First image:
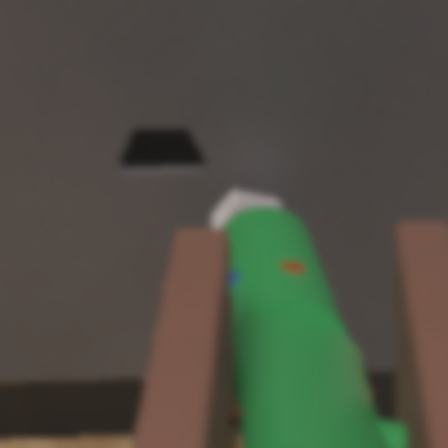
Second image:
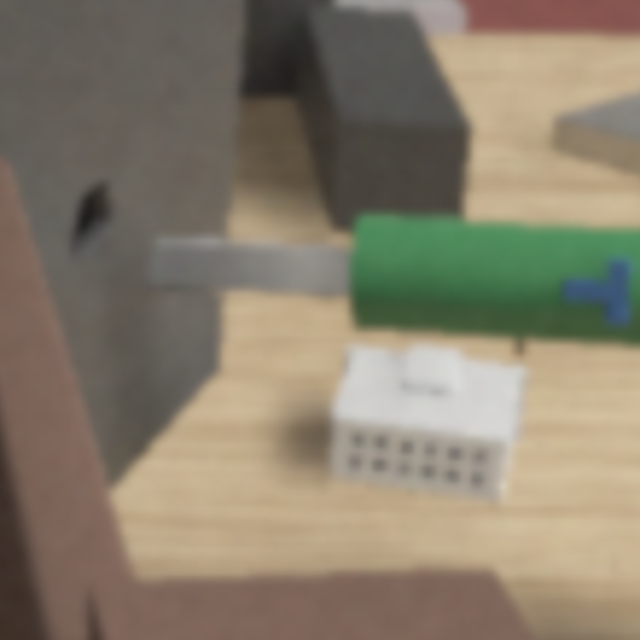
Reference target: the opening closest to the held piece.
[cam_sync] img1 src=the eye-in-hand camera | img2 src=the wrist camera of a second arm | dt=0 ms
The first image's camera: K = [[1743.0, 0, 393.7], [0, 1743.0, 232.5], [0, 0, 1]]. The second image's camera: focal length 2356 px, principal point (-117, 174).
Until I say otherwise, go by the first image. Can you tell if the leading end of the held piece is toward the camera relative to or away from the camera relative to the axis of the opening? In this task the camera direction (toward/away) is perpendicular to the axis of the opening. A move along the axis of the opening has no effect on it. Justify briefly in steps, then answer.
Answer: The first image: tip at (252, 210), opening at (161, 150)
The second image: tip at (158, 261), opening at (93, 217)
Let g be the gap along the axis, d the offset away from the first image's camera, and s the offset to the right in the first image
s ≈ 11.2 mm
In the first image it looks 4.2 mm out along the axis: 0.3 g + 0.95 d - 0.09 s = 4.2
In the second image it looks 6.1 mm out along the axis: 0.95 g + 0.05 d + 0.32 s = 6.1
Solving: g = 2.4 mm, d = 4.7 mm
Answer: away

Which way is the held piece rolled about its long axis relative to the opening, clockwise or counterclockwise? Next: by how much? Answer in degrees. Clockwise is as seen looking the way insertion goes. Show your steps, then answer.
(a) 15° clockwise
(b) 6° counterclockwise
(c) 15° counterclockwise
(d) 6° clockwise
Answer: Across its tip, its midline runs from (215, 203) to (289, 217)
Matched to the opening, that would run from (214, 212) to (290, 208)
So it's rolled about 15° clockwise
Answer: a

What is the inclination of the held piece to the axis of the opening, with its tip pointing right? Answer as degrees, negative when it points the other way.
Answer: -4

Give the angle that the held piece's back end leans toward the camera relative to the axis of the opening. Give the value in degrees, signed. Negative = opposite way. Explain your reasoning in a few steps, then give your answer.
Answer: Tip at (252, 210)
50 mm back along its center line: (290, 349)
If it were straight, that would be at (238, 397)
The difference has a component of 53.2 px toward the camera
At about 10.55 px/mm, that's 53.2 / 10.55 = 5.0 mm
Its back end leans asin(5.0 / 50) = 6° that way, so its tip points away from the camera
Answer: +6

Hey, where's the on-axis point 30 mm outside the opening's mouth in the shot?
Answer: (139, 240)

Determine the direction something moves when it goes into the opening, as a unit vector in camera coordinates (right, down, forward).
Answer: [-0.05, -0.34, 0.94]

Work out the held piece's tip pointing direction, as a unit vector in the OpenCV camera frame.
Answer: [-0.14, -0.25, 0.96]

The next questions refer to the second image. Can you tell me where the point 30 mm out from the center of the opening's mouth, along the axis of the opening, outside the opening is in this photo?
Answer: (463, 279)

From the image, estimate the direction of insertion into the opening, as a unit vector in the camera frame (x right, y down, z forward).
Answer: [-0.90, -0.15, 0.40]

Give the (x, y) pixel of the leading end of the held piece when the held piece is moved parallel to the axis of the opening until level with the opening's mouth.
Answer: (131, 256)

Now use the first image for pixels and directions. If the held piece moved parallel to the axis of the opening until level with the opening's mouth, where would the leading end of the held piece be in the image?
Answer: (252, 203)
